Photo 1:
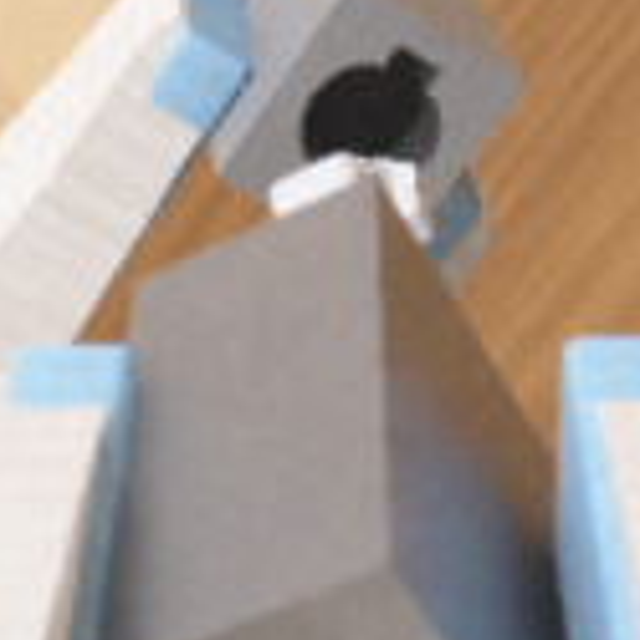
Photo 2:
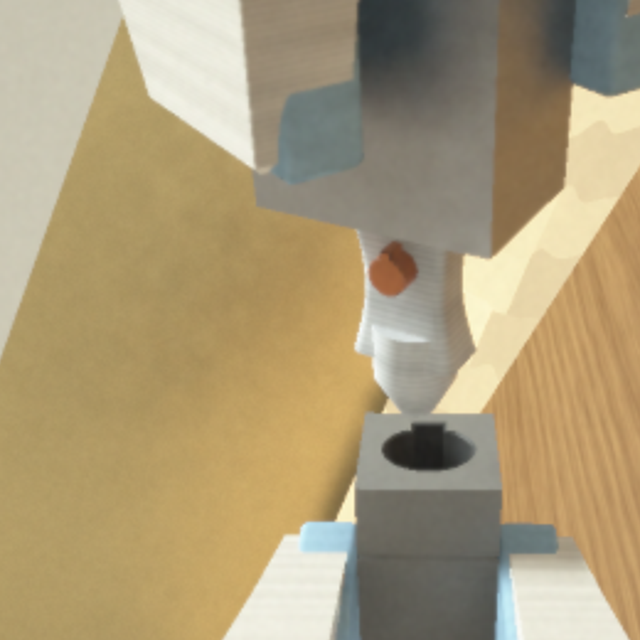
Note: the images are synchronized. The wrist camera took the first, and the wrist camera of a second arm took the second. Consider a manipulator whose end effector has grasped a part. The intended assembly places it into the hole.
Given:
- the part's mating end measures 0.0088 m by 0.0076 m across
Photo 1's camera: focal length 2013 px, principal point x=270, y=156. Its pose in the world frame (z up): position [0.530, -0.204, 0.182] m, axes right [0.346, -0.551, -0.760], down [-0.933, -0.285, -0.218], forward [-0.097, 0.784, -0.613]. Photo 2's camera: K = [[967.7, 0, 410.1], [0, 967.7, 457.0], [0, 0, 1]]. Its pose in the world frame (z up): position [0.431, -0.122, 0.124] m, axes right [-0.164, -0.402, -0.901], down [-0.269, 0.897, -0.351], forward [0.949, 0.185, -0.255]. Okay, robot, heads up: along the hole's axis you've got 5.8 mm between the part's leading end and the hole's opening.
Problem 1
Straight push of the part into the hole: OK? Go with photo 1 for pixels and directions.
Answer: No. Tilt the part's rear end 8.2° right and 6.1° towards the camera, pivoting on its leading end. Twist it 27.6° counterclockwise, as seen from its rear end. Shift the part 2.4 mm right and 0.5 mm towards the camera. Then slide it straight in.
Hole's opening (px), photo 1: x=370, y=130
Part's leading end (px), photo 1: x=346, y=181
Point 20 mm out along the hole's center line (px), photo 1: x=414, y=253
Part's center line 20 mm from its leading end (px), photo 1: x=348, y=367
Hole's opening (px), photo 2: x=428, y=448
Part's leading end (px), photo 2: x=416, y=404
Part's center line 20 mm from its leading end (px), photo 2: x=412, y=201
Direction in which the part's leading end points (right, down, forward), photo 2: [0.02, 0.78, 0.62]
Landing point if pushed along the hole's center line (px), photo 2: x=416, y=459
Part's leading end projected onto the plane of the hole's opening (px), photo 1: x=337, y=149
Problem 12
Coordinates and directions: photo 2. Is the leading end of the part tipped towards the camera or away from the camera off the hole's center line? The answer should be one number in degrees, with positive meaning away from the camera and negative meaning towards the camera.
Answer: +10.2
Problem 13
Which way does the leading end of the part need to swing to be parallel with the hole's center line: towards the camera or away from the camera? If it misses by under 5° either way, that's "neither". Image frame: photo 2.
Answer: Towards
